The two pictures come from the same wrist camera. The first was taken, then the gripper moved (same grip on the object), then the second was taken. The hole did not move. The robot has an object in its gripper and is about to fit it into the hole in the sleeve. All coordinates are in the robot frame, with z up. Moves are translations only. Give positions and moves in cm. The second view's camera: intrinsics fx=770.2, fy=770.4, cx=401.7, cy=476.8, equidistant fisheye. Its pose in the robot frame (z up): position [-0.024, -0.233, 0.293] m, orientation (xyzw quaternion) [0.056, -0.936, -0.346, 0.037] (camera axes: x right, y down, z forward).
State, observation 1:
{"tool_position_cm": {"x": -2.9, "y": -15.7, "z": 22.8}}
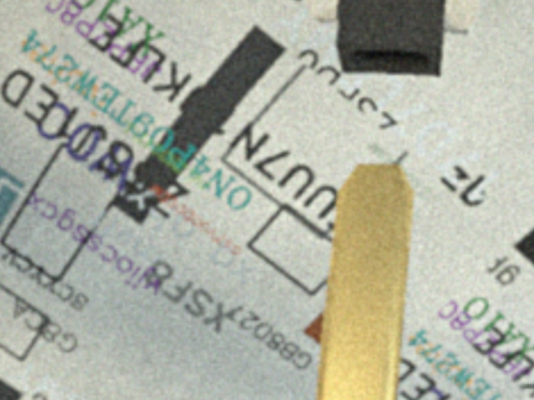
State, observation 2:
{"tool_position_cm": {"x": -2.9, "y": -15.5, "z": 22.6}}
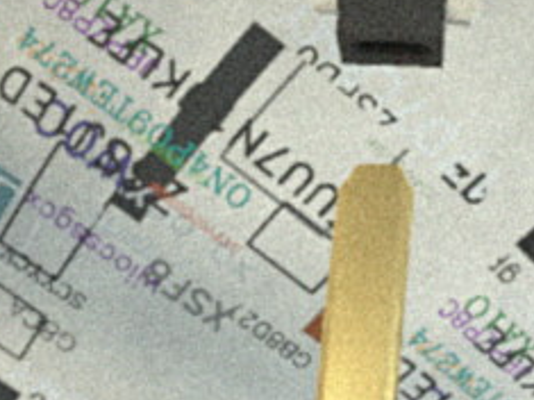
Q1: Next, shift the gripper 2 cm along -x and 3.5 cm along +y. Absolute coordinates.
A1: {"x": -4.9, "y": -12.0, "z": 22.6}
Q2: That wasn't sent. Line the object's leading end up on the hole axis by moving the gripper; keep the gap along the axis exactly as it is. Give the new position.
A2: {"x": -2.9, "y": -15.5, "z": 22.6}
